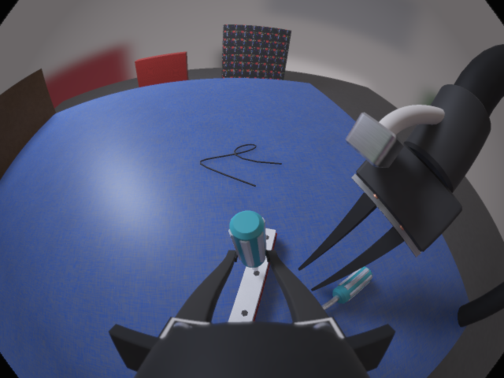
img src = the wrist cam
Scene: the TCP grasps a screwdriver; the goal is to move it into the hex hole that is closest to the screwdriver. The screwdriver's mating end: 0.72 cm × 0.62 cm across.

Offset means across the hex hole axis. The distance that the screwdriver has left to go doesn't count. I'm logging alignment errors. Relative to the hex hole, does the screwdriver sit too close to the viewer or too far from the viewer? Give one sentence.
It sits too far from the viewer.
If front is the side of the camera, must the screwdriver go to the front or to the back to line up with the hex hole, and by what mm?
To the front, 2 mm.
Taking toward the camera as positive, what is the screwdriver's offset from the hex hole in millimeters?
-2 mm
